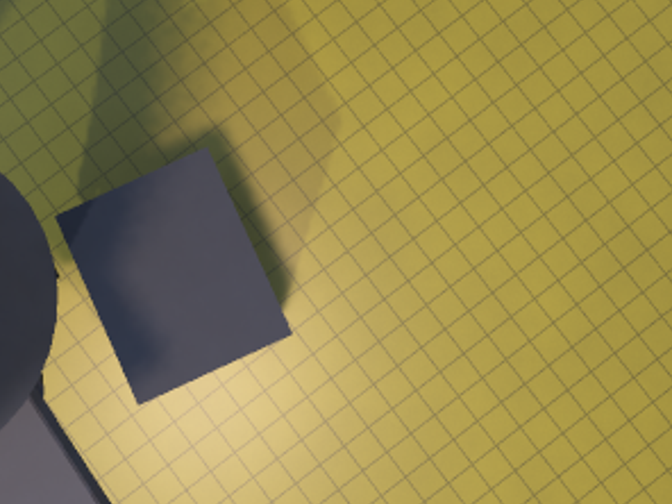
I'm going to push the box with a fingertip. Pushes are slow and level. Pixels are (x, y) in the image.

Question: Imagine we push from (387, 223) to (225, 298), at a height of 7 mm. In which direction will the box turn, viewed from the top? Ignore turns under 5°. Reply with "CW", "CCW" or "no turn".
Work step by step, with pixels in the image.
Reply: In the image, it goes mostly left.
The center of mass is at (180, 270). Projected to the push's height, it's at (184, 268).
The push's line passes below the center of mass.
Pushing left, below the center of mass, turns it clockwise.
Answer: CW
